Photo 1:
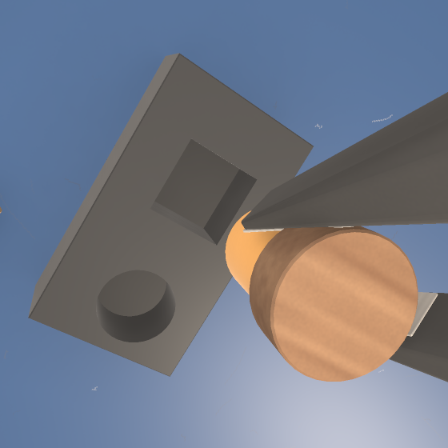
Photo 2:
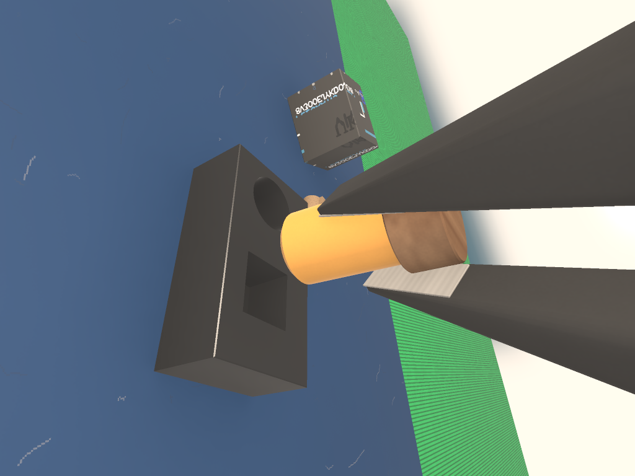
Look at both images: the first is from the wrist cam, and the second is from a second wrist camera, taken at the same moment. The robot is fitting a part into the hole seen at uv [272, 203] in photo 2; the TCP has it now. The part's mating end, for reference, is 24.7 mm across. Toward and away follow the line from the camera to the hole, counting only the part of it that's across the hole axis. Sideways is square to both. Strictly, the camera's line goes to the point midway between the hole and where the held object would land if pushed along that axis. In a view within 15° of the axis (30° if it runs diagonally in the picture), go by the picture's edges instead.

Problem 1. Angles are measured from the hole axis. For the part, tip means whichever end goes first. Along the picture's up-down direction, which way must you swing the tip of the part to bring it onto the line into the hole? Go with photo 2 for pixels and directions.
Downward

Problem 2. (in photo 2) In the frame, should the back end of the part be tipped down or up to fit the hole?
up

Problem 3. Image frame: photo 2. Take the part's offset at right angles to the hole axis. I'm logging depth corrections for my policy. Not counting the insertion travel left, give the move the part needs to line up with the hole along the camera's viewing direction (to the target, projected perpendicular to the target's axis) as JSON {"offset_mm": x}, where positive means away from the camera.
{"offset_mm": 38.4}

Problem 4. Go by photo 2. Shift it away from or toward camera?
Away

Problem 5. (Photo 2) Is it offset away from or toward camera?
Toward

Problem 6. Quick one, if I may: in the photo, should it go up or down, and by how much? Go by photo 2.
Up, 20.0 mm

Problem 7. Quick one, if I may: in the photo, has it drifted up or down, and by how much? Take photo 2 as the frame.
Down, 20.0 mm
